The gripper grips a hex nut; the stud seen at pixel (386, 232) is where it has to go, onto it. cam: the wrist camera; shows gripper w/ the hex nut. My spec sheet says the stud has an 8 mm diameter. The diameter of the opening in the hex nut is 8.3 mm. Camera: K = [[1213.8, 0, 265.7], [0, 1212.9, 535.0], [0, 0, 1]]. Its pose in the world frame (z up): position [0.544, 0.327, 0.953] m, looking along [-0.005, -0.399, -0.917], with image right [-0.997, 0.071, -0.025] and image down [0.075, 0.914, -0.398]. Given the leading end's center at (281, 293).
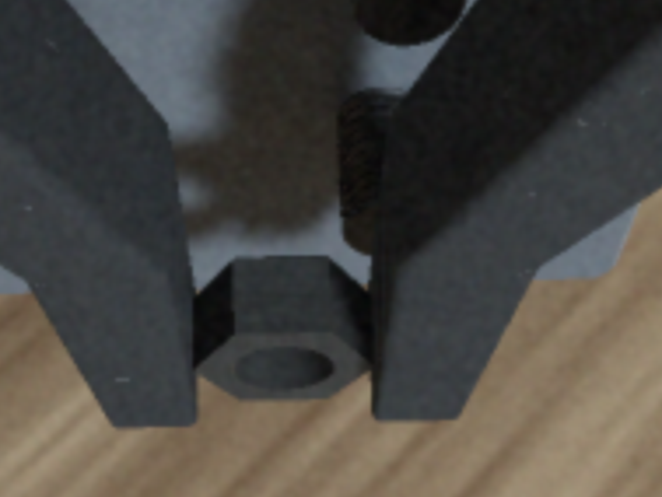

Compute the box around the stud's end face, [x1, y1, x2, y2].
[342, 203, 431, 259]
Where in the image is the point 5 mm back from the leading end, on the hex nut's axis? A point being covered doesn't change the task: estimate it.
(283, 348)
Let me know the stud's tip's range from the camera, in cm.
10.9 cm
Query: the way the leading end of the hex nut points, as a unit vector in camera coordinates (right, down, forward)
[-0.02, -0.96, 0.29]
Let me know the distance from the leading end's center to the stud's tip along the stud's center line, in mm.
7.5 mm
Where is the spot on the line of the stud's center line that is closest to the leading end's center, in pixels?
(391, 305)
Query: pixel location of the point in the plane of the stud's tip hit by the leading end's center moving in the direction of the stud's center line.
(280, 219)
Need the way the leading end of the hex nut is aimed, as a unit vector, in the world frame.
[-0.06, -0.99, 0.12]
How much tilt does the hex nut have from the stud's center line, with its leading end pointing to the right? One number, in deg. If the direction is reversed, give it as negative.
0
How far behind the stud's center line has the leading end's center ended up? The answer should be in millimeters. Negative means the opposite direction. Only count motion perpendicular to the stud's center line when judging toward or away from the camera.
-2.6
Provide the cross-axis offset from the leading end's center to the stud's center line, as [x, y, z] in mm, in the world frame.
[-9.1, 0.5, -2.1]
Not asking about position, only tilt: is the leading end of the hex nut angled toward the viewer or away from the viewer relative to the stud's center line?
Toward
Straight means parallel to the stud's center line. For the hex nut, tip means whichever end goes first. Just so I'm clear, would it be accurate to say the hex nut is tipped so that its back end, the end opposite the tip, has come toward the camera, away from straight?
No
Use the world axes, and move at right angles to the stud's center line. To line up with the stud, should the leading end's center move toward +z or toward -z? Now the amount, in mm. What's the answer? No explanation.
-z, 2.1 mm
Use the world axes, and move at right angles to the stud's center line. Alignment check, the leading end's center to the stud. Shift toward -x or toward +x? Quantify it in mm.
-x, 9.1 mm
